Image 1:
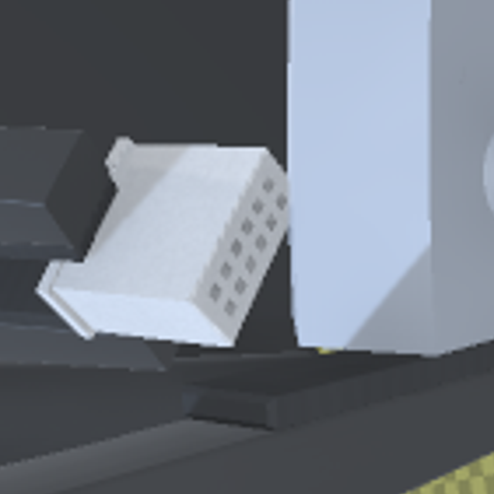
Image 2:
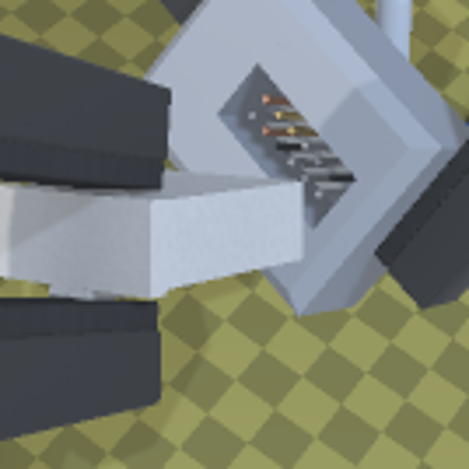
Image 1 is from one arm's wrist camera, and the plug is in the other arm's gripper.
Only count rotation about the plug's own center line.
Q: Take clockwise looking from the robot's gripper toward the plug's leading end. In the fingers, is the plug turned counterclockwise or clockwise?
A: Clockwise
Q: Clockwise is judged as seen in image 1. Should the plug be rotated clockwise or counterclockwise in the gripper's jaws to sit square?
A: Clockwise
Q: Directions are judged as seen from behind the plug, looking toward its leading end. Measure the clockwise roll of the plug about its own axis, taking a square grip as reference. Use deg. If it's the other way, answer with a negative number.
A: 3
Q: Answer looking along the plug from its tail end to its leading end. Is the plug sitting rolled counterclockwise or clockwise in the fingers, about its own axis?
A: Clockwise
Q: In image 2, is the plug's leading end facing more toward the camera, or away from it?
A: Away
